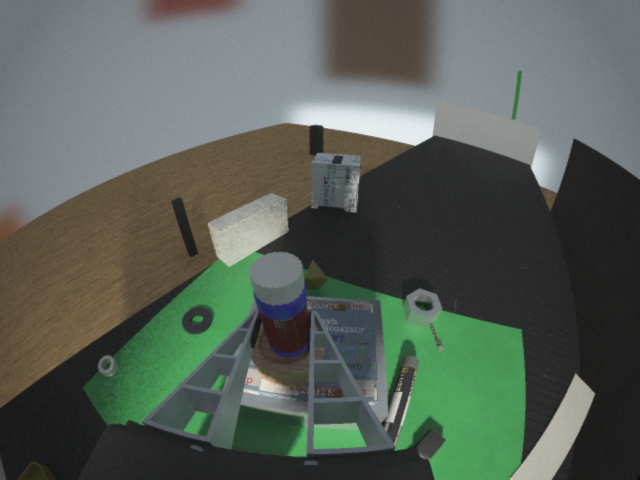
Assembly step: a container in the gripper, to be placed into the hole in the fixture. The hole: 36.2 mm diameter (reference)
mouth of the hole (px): [285, 339]
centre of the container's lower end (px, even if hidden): [289, 341]
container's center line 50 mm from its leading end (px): [279, 290]
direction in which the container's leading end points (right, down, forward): [0.03, 0.84, 0.54]
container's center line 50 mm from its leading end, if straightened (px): [282, 291]
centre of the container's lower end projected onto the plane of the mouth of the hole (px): [289, 342]

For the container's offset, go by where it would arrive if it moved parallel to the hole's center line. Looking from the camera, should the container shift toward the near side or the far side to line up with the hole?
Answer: Far side

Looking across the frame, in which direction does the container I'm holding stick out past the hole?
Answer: To the right.

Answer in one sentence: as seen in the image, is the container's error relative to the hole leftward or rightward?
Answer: Its error is rightward.

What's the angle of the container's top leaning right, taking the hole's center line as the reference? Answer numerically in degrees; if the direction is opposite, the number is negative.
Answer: -1

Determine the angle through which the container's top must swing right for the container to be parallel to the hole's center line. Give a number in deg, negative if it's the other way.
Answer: 1
